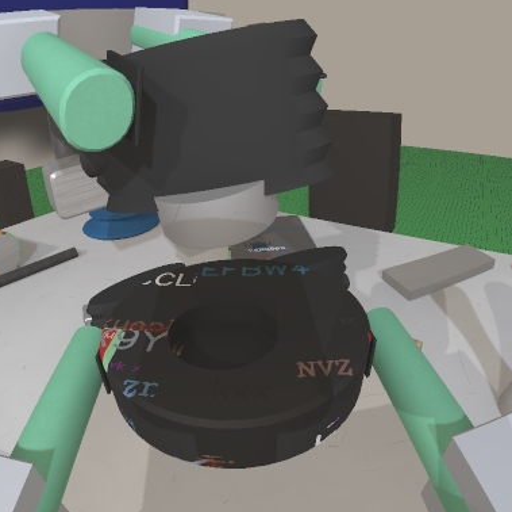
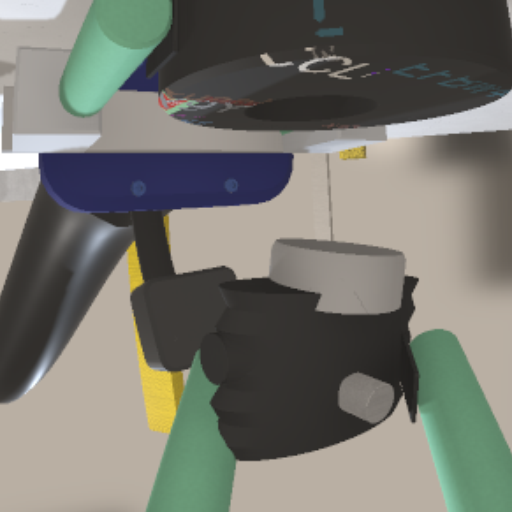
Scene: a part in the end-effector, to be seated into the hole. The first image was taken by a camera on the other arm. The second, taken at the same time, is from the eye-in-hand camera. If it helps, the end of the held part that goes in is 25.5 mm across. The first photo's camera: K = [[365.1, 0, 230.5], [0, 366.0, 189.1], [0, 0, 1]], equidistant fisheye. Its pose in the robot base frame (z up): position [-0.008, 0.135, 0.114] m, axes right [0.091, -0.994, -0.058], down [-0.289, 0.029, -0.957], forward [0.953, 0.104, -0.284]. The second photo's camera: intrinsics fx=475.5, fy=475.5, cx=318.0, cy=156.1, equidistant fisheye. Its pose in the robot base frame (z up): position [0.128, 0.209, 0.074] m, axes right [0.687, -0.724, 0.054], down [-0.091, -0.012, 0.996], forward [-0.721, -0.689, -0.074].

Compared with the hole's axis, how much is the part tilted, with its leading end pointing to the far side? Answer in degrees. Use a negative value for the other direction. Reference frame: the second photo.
1
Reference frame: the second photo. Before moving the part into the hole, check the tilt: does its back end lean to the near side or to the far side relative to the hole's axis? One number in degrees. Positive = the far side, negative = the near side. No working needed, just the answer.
-1
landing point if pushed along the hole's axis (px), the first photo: (228, 320)
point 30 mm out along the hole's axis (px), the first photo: (213, 212)
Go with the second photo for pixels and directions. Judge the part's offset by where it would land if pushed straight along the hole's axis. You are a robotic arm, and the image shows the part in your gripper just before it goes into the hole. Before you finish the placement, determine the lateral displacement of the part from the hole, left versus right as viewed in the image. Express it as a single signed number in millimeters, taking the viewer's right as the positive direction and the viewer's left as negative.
+3.8 mm
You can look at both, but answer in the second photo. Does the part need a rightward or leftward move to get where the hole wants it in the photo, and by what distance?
Leftward, 3.8 mm
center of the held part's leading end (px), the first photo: (221, 219)
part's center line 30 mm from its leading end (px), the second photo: (322, 393)
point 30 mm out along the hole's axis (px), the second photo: (320, 263)
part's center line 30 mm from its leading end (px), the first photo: (189, 80)
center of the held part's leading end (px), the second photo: (339, 246)
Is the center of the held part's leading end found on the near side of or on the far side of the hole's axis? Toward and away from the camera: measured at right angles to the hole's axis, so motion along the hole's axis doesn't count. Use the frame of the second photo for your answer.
near side
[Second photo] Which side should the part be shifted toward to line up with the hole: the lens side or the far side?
the far side
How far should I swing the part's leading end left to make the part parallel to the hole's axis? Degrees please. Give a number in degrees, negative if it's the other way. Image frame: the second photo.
10
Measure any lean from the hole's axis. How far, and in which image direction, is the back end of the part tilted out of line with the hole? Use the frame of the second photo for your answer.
10° to the left
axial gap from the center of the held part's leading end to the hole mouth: 26.7 mm
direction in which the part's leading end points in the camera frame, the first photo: [0.19, 0.91, 0.36]
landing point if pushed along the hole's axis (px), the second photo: (330, 106)
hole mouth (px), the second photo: (311, 110)
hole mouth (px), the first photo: (223, 331)
